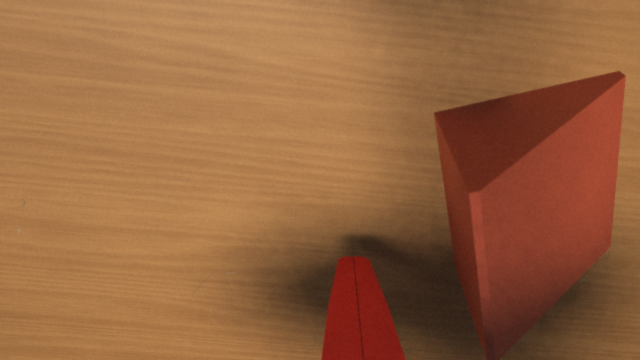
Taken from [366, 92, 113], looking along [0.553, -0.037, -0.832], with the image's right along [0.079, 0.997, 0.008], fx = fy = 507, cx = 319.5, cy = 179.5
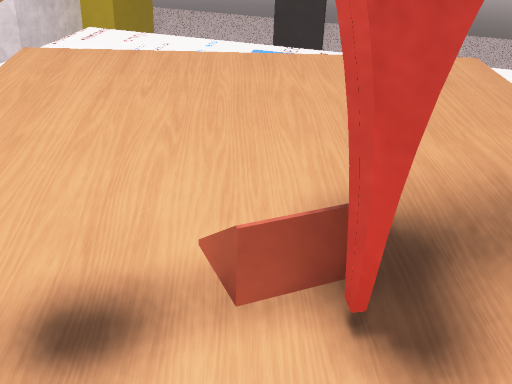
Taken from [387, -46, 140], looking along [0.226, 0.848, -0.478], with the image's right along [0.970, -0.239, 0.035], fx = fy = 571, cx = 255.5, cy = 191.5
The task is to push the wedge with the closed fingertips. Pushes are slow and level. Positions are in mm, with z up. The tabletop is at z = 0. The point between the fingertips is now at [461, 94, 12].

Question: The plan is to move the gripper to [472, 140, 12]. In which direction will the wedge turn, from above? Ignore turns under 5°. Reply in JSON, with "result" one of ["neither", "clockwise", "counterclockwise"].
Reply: {"result": "counterclockwise"}

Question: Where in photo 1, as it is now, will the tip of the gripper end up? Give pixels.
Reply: [517, 281]

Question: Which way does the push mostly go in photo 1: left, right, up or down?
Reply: right

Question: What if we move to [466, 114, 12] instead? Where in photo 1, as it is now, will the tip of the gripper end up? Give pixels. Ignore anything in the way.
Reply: [425, 271]

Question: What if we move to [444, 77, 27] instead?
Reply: [278, 258]

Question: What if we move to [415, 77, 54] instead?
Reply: [239, 238]

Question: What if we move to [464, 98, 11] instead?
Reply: [366, 266]
